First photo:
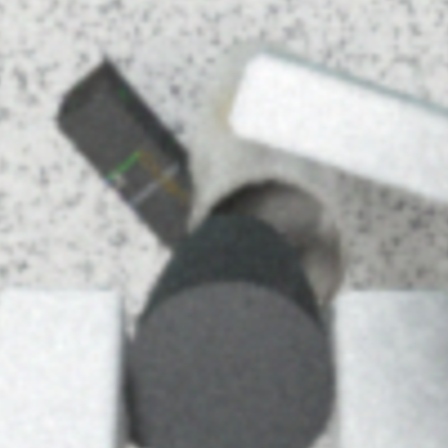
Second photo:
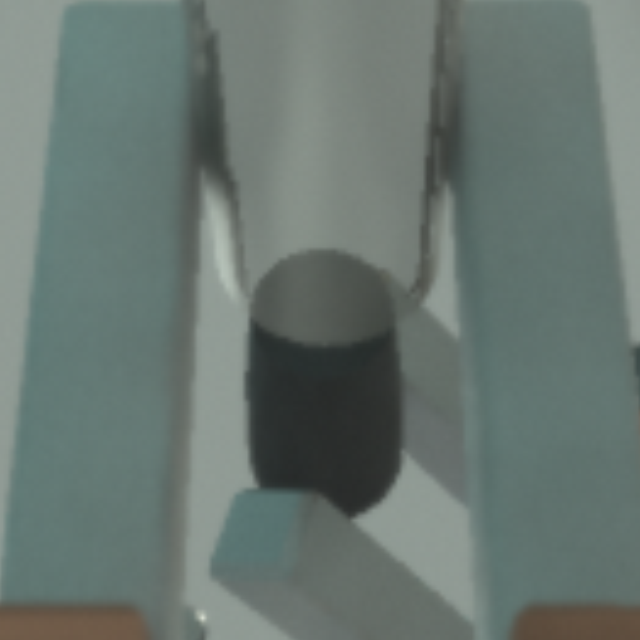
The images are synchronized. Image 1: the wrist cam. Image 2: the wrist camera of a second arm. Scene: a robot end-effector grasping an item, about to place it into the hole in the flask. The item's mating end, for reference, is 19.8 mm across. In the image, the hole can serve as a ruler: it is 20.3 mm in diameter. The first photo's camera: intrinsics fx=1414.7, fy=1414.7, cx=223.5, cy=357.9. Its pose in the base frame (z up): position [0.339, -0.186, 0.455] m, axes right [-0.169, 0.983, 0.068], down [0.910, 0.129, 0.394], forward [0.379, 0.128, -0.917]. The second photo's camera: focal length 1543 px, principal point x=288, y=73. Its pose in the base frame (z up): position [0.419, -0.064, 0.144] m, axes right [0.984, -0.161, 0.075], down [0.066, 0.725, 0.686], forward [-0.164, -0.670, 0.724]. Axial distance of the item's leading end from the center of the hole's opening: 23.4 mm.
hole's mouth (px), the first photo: x=268, y=251
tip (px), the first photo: x=234, y=280
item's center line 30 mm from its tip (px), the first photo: x=230, y=359
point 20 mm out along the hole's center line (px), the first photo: x=269, y=292
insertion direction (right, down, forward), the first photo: [0.02, -0.32, 0.95]
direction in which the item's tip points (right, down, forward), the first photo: [0.02, -0.32, 0.95]
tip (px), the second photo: x=321, y=311
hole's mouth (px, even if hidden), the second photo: x=328, y=243
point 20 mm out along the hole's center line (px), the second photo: x=330, y=336
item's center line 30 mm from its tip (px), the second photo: x=325, y=422
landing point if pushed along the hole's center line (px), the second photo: x=318, y=202
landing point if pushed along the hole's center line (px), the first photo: x=236, y=234

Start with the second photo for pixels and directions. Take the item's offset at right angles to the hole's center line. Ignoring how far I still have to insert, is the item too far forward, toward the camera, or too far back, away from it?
It's too far back.

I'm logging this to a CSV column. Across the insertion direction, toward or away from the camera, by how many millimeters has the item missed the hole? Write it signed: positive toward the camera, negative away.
-5.0

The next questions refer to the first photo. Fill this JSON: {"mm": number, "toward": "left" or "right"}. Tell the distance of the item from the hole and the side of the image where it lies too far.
{"mm": 4.4, "toward": "left"}

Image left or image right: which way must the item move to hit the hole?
Image right
